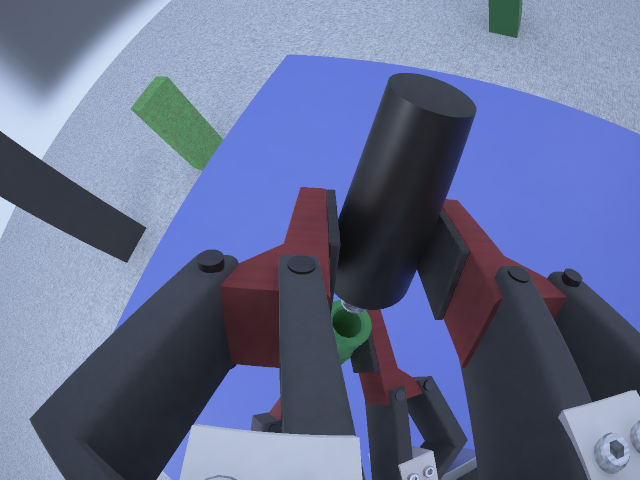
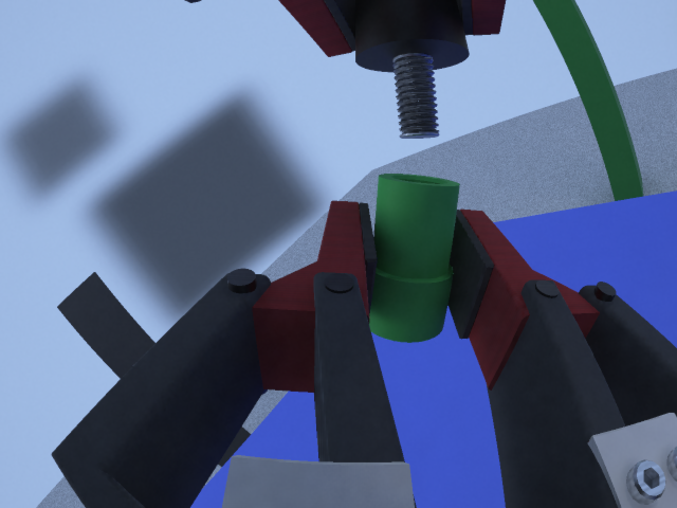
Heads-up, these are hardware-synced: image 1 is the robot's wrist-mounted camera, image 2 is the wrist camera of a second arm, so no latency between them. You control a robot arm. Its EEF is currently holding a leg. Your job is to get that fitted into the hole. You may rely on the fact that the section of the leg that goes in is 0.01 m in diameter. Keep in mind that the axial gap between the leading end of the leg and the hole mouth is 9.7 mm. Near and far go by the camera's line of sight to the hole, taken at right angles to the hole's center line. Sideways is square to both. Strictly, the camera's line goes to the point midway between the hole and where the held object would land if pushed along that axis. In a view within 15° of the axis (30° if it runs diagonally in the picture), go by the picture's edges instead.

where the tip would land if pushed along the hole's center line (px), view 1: [345, 312]
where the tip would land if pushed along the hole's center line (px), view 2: [416, 177]
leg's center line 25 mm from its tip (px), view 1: [371, 259]
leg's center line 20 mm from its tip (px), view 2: [412, 57]
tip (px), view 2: [419, 137]
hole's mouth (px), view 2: [419, 179]
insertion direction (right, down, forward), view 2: [-0.05, 0.94, 0.33]
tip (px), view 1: [354, 301]

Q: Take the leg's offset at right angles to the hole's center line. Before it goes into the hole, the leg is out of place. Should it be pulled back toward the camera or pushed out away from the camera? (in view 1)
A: Pulled back
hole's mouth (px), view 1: [347, 322]
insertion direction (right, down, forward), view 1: [-0.27, 0.56, 0.78]
